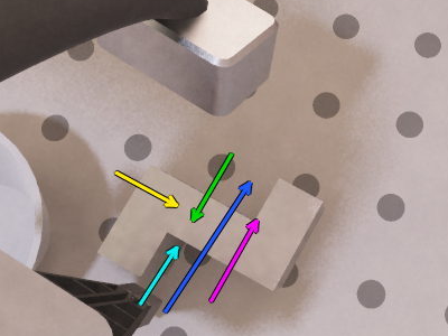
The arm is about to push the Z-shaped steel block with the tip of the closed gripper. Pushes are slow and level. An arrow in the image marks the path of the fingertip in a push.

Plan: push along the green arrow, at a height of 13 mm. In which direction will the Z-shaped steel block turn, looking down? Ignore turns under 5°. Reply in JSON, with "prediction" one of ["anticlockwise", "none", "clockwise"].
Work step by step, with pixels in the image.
The push goes from (231, 154) to (193, 219).
In the image, it goes mostly down.
The center of mass is at (219, 229).
The push's line passes left of the center of mass.
Pushing down, left of the center of mass, turns it counterclockwise.
Answer: {"prediction": "anticlockwise"}
